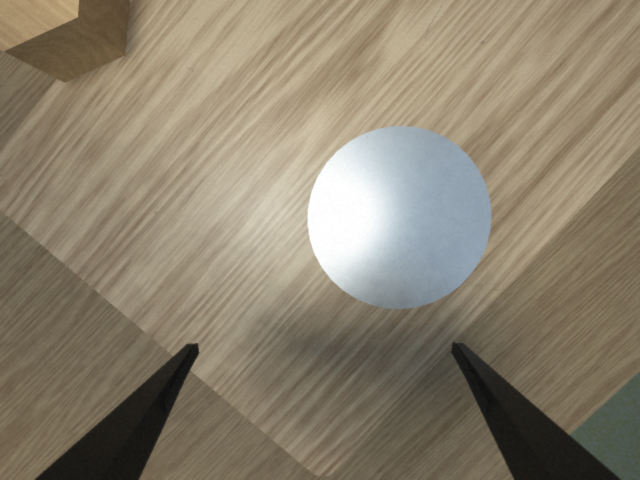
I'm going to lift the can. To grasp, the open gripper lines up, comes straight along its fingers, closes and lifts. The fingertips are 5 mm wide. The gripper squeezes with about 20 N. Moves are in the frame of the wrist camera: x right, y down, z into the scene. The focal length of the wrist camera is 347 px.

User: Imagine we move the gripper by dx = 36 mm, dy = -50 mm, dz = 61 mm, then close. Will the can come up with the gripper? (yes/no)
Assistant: yes

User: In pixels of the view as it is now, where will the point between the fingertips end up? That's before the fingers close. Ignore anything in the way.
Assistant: [389, 219]

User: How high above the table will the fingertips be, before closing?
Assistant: 8 mm

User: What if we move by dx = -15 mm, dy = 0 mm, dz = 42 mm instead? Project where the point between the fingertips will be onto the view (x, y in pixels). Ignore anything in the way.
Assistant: [291, 320]

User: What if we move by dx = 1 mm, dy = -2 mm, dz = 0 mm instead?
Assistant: [327, 343]

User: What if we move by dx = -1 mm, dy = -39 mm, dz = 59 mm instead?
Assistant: [322, 241]

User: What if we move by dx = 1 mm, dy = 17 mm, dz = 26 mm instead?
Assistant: [326, 367]

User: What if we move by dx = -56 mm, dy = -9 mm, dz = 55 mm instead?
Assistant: [217, 298]

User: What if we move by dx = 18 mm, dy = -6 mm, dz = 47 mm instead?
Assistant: [359, 305]

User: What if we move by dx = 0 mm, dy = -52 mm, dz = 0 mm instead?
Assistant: [324, 205]

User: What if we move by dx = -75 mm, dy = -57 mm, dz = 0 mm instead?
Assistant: [118, 192]
